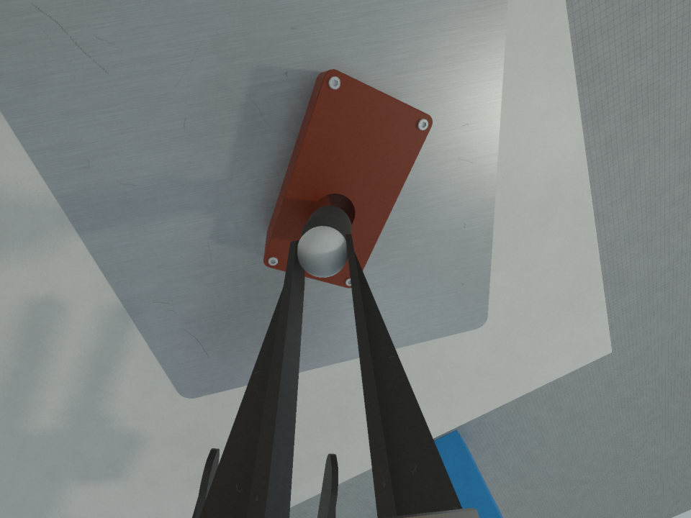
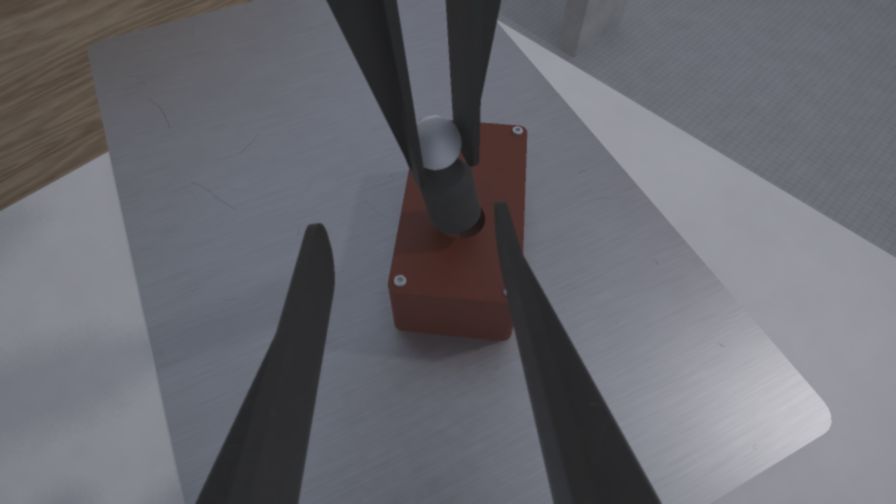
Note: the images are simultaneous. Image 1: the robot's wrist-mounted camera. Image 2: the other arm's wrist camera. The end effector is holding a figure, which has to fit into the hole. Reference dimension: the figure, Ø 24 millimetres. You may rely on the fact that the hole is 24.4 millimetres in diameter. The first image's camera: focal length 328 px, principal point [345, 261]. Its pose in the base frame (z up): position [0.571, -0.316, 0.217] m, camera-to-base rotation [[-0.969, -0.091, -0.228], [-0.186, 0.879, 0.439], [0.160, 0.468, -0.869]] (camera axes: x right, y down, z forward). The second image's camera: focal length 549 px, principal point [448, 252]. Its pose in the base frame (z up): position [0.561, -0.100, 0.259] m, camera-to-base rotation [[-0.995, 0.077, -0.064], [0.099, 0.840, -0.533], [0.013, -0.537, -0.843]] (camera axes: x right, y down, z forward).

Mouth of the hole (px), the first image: [334, 214]
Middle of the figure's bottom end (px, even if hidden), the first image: [329, 227]
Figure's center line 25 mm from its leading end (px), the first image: [326, 239]
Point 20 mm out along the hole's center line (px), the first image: [339, 227]
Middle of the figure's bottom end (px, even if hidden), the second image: [455, 214]
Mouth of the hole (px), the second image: [460, 217]
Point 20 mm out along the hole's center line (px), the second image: [461, 192]
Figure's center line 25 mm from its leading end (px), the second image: [444, 176]
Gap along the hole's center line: 9.3 mm
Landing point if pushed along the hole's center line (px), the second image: [455, 225]
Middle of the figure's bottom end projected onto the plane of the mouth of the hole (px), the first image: [327, 221]

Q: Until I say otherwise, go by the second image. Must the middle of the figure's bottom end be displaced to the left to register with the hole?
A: No

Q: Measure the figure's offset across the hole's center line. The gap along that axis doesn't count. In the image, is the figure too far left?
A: Yes

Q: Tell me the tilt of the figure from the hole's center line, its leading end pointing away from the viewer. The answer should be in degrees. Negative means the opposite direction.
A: -5

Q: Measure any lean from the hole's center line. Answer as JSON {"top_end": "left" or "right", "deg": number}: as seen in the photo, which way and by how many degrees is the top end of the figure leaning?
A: {"top_end": "left", "deg": 13}

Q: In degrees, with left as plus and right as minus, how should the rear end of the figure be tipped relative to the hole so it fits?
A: -13°

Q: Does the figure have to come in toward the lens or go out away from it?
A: out

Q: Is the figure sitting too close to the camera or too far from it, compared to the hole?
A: Too close

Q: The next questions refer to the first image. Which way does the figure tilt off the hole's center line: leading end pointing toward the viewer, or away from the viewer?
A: Away

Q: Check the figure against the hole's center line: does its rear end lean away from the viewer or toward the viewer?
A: Toward

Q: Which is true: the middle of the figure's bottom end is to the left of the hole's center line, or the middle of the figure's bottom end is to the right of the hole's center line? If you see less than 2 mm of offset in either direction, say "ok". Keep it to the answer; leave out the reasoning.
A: Left

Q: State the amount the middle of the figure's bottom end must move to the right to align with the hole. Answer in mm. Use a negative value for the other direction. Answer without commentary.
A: 4.7
